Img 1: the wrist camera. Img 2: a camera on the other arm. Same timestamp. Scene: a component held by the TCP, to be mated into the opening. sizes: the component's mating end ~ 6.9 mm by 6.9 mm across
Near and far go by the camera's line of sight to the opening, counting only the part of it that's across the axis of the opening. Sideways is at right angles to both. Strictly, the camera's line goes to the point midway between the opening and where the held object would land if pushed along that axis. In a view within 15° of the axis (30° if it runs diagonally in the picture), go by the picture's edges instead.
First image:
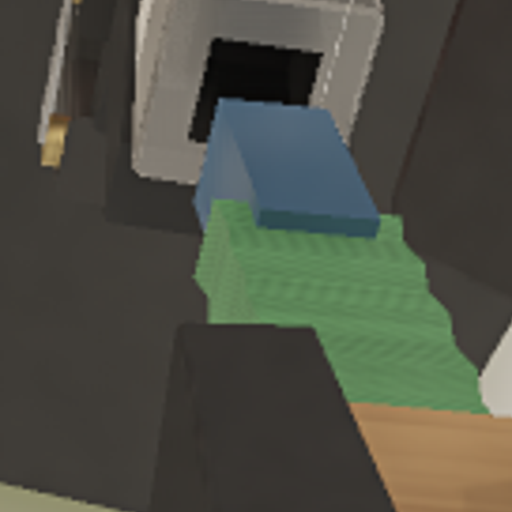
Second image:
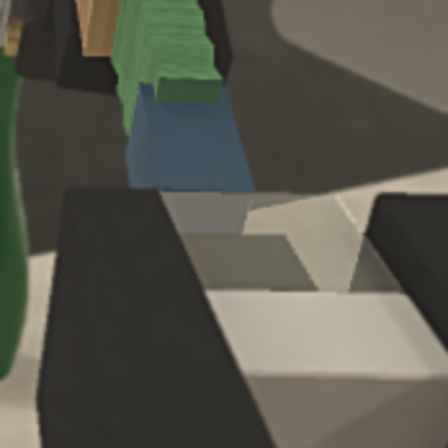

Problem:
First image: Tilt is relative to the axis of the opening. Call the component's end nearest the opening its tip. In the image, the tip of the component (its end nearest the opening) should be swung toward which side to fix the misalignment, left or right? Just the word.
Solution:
right
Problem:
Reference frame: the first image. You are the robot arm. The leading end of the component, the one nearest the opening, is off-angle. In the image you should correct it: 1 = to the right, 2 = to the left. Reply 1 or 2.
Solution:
1
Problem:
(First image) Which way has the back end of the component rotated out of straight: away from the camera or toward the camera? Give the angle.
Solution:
Toward the camera, 1.6°
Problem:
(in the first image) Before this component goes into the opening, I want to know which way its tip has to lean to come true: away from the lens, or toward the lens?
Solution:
Toward the lens
